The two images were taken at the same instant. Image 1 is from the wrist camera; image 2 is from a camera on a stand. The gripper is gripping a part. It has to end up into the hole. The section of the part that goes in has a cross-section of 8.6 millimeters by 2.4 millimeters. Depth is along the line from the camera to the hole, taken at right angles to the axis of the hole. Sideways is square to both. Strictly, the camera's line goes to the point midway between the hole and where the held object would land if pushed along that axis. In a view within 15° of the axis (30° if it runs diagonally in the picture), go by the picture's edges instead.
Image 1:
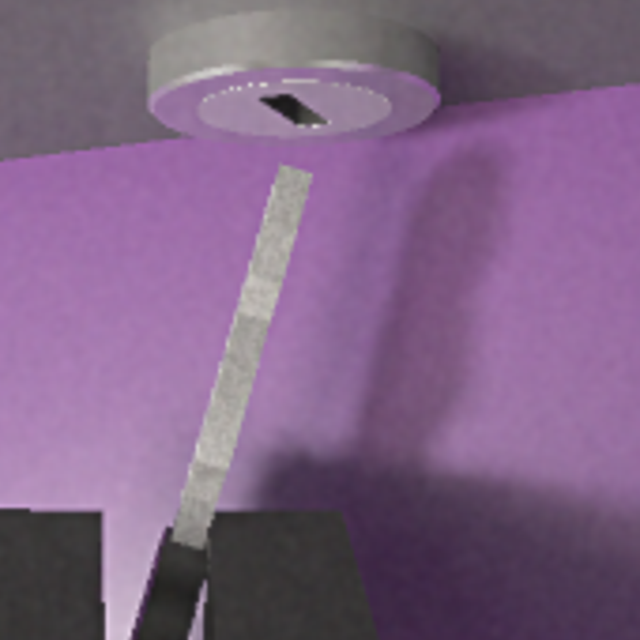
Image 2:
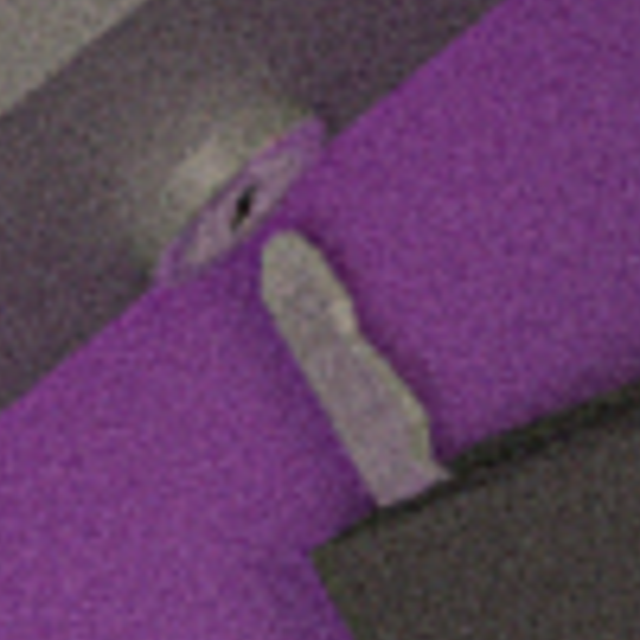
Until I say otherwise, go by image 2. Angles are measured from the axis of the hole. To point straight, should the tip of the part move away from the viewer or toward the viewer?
toward
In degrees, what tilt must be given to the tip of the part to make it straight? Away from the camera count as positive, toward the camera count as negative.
-8°
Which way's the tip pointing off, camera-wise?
Away from the camera.
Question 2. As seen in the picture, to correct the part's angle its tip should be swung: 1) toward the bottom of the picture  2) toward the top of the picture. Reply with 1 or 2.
1
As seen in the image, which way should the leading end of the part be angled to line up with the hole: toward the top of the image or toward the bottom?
bottom
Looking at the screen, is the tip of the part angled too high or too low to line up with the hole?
Too high
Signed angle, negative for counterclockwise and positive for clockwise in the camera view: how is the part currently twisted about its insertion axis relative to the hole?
26°
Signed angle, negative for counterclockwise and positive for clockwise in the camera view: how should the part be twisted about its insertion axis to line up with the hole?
-26°
